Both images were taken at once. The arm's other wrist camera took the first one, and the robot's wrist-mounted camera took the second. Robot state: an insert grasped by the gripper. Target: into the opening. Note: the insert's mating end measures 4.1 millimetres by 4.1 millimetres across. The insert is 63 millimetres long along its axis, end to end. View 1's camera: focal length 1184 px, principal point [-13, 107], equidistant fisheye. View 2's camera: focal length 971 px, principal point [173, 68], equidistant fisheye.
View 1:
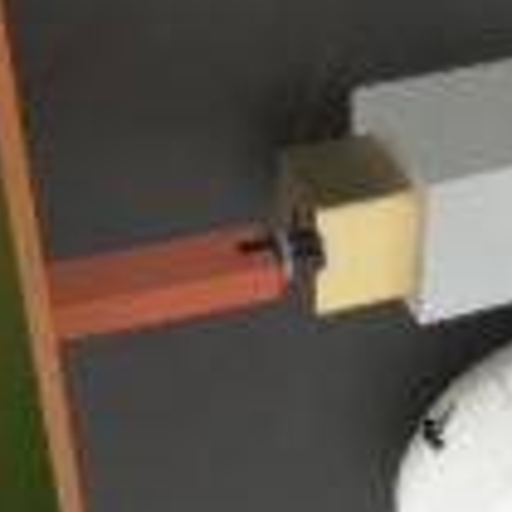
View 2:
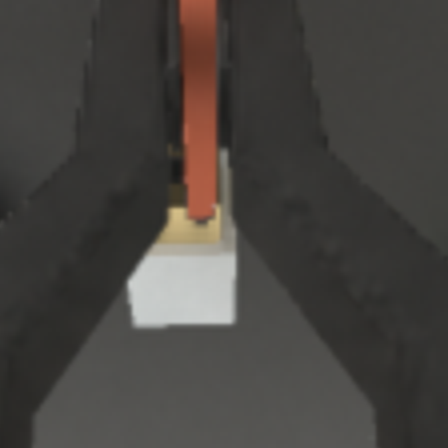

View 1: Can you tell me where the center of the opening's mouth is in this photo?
[296, 232]

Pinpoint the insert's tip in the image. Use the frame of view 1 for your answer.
[320, 249]

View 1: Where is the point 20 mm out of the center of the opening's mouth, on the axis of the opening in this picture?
[106, 269]

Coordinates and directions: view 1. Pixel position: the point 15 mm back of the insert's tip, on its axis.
[169, 280]

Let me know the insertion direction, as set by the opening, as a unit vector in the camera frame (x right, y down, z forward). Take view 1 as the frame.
[0.98, -0.18, 0.01]

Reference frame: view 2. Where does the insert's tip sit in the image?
[200, 214]

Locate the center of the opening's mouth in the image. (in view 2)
[177, 170]

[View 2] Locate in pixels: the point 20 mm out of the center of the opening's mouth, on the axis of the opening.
[172, 86]

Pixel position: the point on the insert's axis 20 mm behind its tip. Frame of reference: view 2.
[199, 132]

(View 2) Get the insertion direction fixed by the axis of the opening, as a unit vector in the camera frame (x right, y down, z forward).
[0.03, 0.64, 0.77]

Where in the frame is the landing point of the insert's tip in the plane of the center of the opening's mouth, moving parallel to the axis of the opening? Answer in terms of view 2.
[200, 215]

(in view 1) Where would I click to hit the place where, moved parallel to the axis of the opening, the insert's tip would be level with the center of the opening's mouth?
[321, 248]

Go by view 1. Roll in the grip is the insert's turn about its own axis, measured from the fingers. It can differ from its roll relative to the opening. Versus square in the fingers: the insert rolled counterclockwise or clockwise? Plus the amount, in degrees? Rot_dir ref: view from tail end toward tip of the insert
Can't tell exactly from this view: probably between 11° clockwise and 28° counterclockwise. I'd look again from closer, or from another side.

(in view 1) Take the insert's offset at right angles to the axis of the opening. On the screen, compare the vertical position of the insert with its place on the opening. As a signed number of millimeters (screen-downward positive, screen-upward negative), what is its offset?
+2.2 mm

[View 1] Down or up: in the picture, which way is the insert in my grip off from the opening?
down

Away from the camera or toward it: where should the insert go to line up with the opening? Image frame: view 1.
Away from it

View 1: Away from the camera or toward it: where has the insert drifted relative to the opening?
Toward it

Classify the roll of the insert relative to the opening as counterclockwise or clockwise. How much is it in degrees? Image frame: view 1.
Unclear from this view: somewhere between 23° clockwise and 16° counterclockwise. A closer look or another angle would help.
